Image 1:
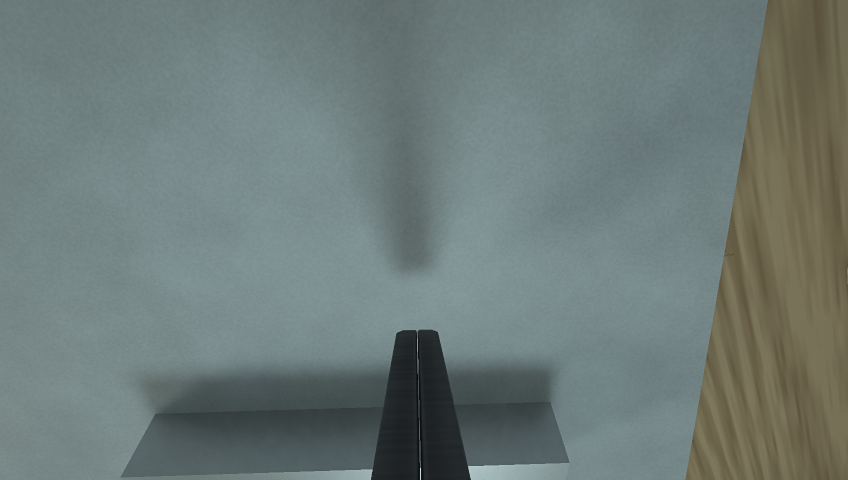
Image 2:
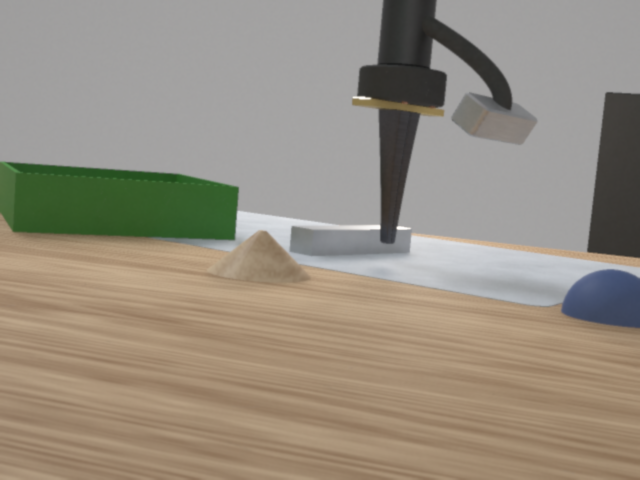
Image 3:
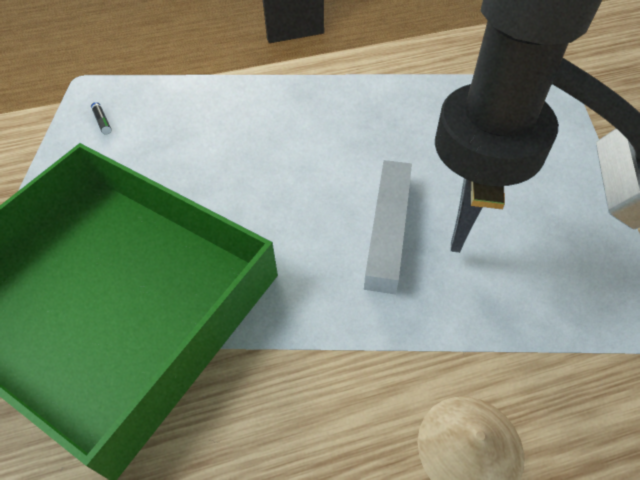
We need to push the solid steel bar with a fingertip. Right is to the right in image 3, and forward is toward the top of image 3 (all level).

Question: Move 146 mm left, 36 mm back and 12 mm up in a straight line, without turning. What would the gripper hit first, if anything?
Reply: The solid steel bar
